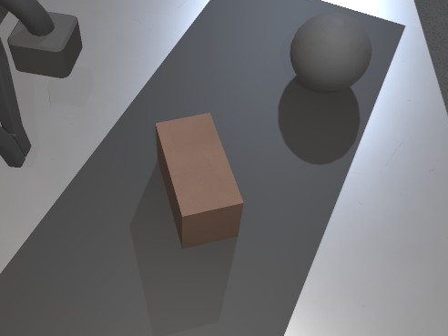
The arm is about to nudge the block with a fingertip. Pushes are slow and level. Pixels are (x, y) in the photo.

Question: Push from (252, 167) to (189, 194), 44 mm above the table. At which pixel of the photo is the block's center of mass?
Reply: (196, 179)

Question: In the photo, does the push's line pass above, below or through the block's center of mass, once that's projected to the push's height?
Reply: Below it

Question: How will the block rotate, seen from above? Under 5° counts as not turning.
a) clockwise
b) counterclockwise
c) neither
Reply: a
